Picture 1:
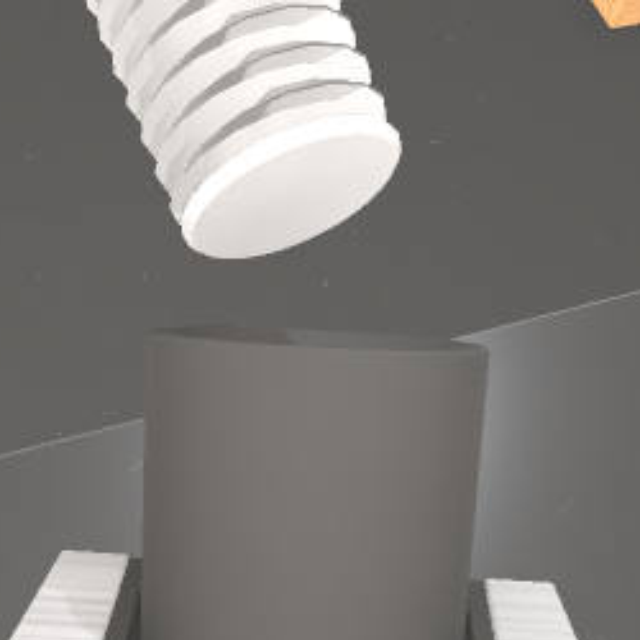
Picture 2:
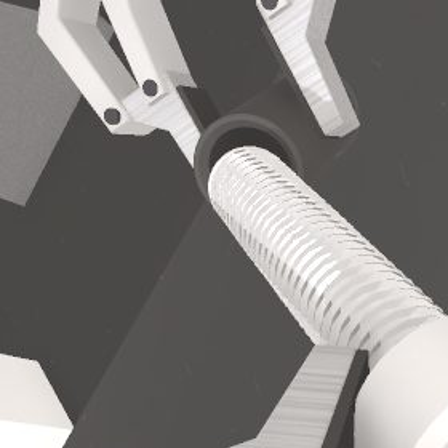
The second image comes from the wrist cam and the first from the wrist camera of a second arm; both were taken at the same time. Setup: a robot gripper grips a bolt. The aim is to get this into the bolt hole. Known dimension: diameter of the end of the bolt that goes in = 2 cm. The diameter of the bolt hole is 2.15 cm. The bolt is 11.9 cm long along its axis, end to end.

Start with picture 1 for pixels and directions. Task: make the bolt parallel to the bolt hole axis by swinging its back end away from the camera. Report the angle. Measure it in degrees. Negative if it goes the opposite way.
-22

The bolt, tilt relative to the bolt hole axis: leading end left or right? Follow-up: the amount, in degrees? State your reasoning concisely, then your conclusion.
Leading end at x=295, y=200
10 mm back along its center line: x=250, y=93
If it were straight, that would be at x=301, y=69
The difference has a component of 50.6 px left
At about 12.23 px/mm, that's 50.6 / 12.23 = 4.1 mm
Its back end leans asin(4.1 / 10) = 24° that way, so its leading end points right
So: Right, 24°

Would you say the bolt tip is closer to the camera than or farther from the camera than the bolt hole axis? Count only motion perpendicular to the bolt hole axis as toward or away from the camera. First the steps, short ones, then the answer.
Picture 1: leading end at x=295, y=200, bolt hole at x=317, y=337
Picture 2: leading end at x=247, y=185, bolt hole at x=248, y=172
Let g be the gap along the axis, d the offset away from picture 1's camera, and s the offset to the right in picture 1
s ≈ -2.5 mm
In picture 1 it looks 10.9 mm out along the axis: 1.0 g + 0.05 d = 10.9
In picture 2 it looks 2.2 mm across the axis (down is positive): 0.99 d - 0.12 s = 2.2
Solving: g = 10.8 mm, d = 1.9 mm
So: Farther
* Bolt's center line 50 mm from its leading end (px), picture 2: x=321, y=267
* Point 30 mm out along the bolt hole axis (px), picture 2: x=208, y=208
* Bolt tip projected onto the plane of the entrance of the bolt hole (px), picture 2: x=260, y=173
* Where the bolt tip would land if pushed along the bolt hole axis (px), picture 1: x=288, y=334

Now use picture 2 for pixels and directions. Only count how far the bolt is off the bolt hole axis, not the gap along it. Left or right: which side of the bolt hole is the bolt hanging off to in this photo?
right
